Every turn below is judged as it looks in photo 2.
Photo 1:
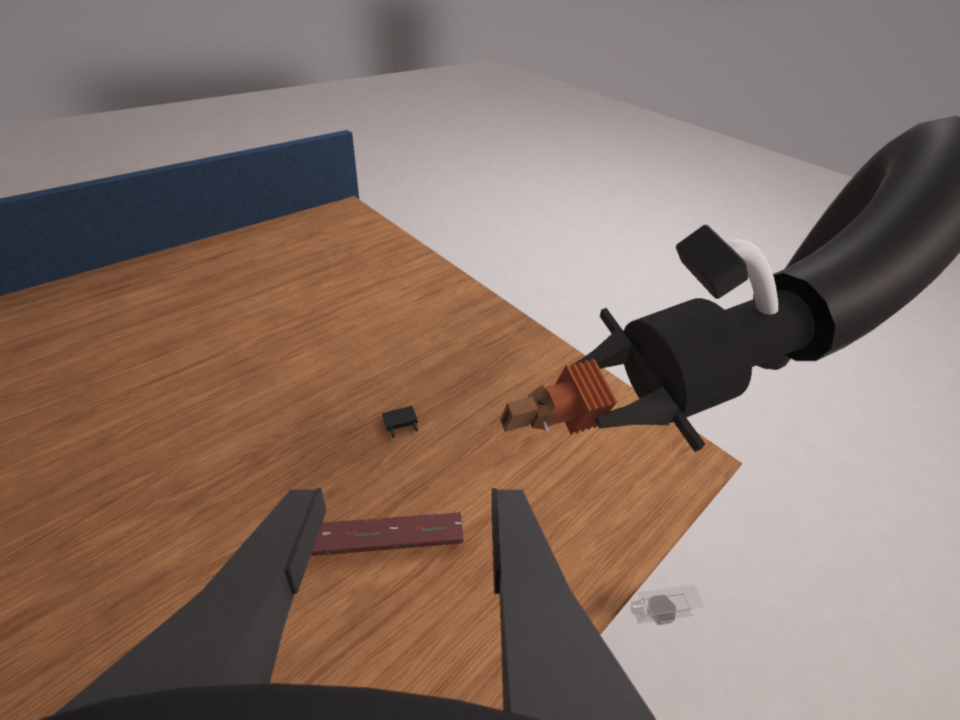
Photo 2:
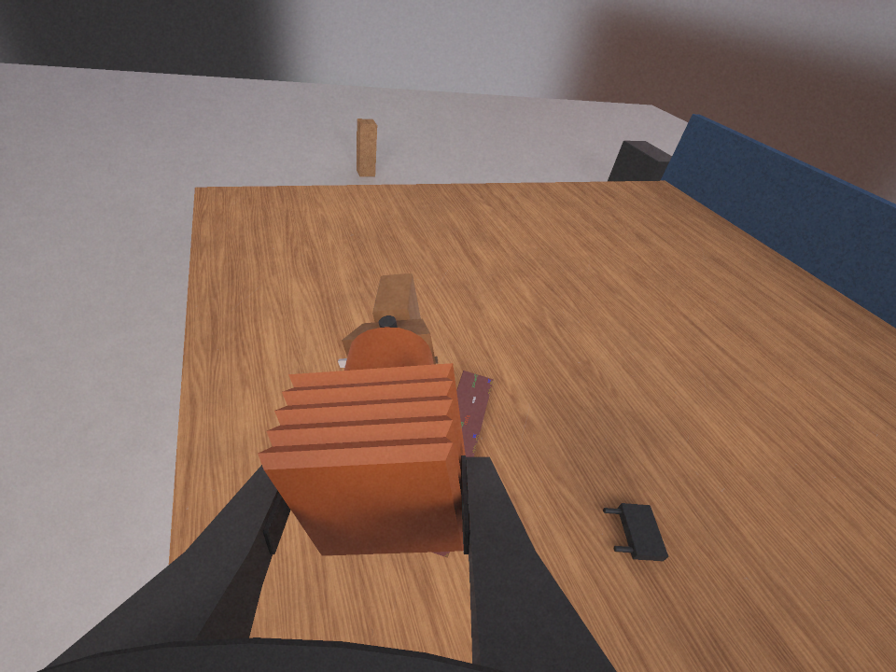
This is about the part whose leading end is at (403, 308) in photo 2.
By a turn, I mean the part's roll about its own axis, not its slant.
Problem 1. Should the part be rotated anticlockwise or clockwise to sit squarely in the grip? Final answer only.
Clockwise
